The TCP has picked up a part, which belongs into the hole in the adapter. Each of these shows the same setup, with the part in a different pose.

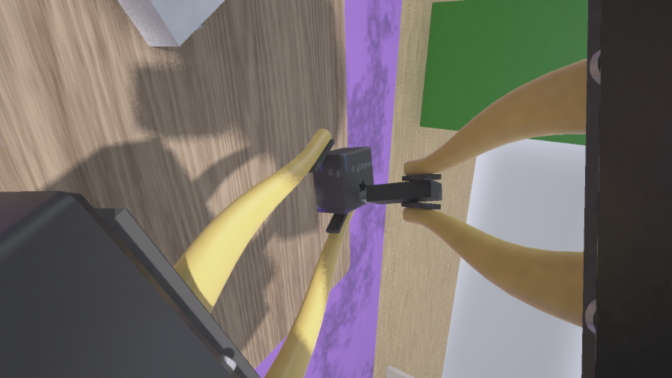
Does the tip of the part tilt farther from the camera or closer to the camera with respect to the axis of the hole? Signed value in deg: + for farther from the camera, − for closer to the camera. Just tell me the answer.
1.5

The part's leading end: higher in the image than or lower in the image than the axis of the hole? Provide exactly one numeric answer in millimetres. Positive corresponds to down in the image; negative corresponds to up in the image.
4.0

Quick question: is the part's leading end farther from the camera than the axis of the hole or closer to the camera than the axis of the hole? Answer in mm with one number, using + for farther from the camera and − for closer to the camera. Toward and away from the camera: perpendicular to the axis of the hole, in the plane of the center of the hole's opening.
-2.2
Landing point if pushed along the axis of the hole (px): (359, 196)
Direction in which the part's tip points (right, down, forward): [-0.81, 0.08, 0.59]
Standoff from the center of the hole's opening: 0.3 mm

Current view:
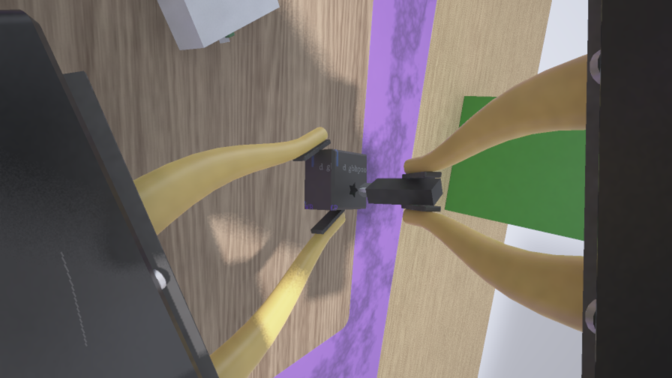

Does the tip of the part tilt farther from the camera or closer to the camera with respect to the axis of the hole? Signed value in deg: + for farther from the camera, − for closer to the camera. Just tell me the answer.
-3.8

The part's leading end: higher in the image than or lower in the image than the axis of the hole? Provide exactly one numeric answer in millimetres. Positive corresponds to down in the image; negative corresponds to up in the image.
0.1

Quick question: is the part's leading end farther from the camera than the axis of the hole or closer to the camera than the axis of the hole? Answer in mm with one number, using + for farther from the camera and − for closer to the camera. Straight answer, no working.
1.8
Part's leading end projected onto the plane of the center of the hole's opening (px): (355, 190)
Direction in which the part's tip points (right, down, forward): [-0.82, -0.01, 0.57]
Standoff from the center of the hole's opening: 2.4 mm

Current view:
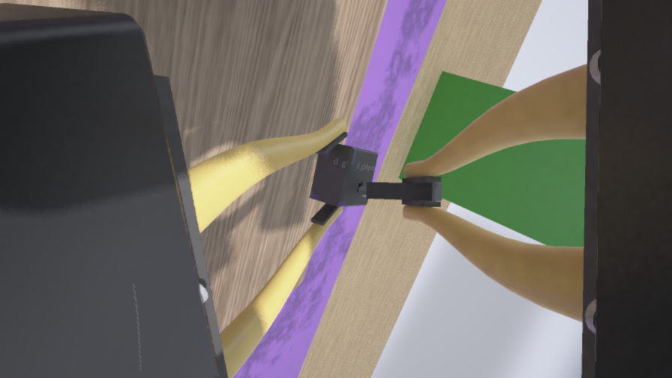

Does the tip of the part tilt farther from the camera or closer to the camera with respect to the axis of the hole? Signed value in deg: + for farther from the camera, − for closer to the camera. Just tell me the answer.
5.2

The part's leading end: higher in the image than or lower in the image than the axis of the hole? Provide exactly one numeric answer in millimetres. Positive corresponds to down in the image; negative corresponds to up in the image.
1.1

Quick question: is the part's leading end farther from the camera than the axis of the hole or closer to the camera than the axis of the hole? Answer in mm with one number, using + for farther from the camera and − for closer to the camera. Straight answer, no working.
-0.6
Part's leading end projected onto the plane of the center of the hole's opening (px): (359, 190)
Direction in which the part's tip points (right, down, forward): [-0.82, -0.01, 0.57]
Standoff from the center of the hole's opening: 0.5 mm

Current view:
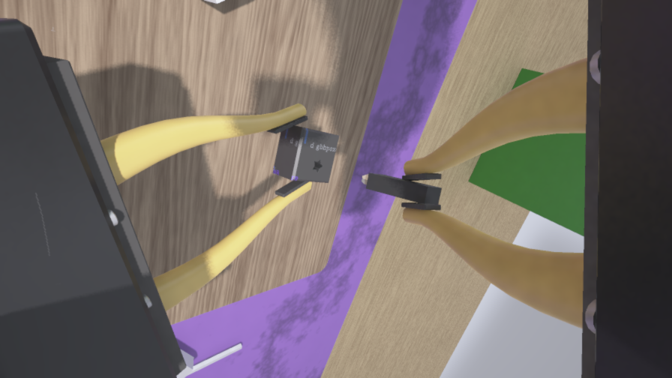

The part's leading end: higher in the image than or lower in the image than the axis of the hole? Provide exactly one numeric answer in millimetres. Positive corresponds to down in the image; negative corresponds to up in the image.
-1.0

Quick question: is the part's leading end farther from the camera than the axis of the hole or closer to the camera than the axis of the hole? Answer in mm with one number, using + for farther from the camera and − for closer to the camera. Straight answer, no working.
1.2

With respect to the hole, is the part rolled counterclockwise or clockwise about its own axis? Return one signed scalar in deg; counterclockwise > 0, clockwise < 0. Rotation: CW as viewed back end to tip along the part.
0.0
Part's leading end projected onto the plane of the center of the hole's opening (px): (320, 164)
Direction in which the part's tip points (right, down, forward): [-0.71, -0.21, 0.67]
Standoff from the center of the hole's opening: 28.9 mm

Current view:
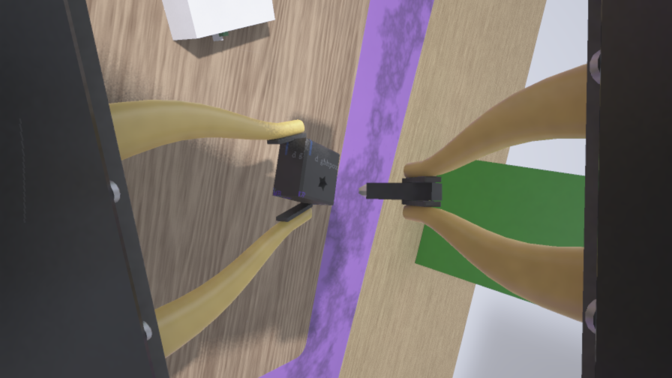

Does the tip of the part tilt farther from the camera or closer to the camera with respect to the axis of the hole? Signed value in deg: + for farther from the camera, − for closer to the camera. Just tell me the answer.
0.6

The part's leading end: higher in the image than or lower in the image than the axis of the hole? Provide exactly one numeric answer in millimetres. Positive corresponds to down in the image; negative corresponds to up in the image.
3.2

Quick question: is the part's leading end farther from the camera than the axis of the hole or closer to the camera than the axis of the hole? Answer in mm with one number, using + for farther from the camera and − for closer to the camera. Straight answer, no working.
6.7
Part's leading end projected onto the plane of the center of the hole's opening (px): (331, 190)
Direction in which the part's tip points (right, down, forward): [-0.81, -0.01, 0.58]
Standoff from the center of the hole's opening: 15.6 mm
